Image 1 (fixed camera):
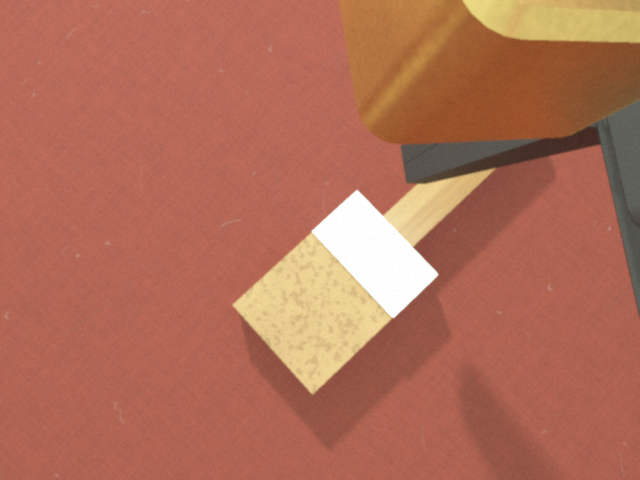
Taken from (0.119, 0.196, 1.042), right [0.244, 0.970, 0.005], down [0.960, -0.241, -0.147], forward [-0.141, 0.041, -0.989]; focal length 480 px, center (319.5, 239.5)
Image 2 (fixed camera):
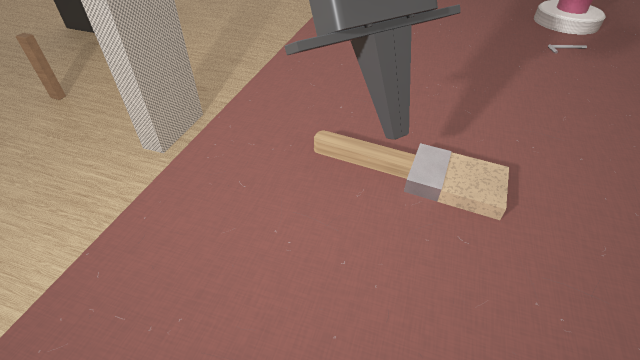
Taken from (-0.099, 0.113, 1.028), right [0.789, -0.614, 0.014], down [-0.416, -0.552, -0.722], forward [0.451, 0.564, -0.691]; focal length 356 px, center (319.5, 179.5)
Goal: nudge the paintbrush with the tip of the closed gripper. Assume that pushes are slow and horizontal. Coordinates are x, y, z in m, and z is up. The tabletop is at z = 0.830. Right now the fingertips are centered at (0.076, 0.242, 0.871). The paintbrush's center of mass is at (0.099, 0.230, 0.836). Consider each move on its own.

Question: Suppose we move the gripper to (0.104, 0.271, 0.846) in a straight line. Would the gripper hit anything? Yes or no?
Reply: No

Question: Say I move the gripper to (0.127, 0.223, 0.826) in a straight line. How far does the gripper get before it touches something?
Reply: About 0.042 m

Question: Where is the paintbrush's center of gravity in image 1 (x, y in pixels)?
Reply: (382, 245)

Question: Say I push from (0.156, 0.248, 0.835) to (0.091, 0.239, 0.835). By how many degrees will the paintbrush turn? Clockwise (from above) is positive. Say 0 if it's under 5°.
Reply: -27

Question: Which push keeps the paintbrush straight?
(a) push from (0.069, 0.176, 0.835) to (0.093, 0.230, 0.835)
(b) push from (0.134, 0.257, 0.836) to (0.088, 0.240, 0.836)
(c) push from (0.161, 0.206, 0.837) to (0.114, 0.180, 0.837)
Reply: (a)

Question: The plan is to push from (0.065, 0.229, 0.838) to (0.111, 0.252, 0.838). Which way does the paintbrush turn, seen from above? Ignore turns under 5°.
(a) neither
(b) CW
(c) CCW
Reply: b
